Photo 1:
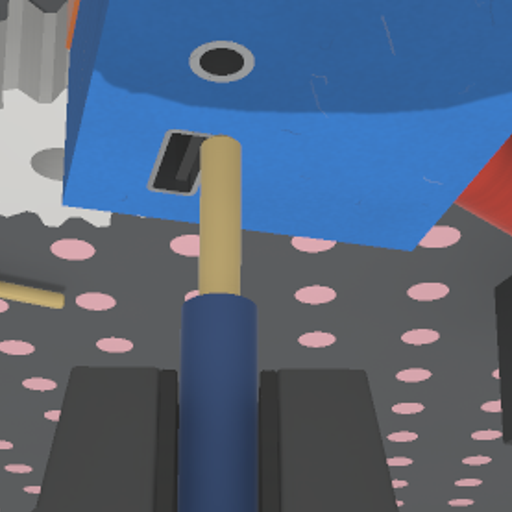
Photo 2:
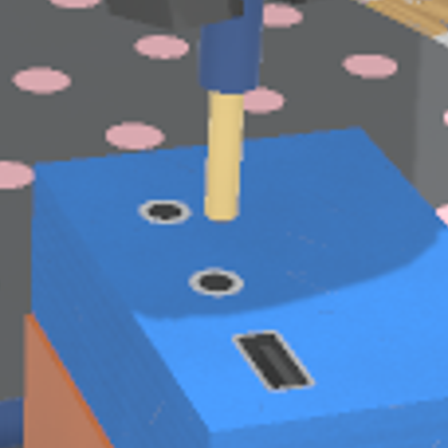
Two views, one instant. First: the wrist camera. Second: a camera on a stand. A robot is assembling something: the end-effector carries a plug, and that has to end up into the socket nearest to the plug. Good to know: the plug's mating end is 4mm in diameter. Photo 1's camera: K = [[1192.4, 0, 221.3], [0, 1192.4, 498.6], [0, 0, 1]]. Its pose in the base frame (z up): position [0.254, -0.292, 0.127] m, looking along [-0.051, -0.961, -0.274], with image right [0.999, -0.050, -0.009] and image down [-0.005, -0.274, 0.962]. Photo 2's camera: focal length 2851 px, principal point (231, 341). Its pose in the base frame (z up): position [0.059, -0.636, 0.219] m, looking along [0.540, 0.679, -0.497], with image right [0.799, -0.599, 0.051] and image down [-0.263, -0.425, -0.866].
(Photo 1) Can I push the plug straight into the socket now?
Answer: Yes. It's lined up and straight, so push it straight in.
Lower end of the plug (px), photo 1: (221, 142)
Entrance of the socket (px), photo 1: (221, 61)
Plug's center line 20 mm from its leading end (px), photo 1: (219, 329)
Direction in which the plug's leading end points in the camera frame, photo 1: [0.01, -0.96, 0.27]
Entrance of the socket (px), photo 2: (216, 282)
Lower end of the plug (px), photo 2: (220, 217)
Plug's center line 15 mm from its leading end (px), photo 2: (227, 104)
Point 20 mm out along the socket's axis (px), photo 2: (224, 135)
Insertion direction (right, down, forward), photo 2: [-0.05, 0.87, 0.50]
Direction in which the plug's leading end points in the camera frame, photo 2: [-0.05, 0.87, 0.50]
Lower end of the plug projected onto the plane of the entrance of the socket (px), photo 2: (217, 283)
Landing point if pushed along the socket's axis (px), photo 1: (222, 62)
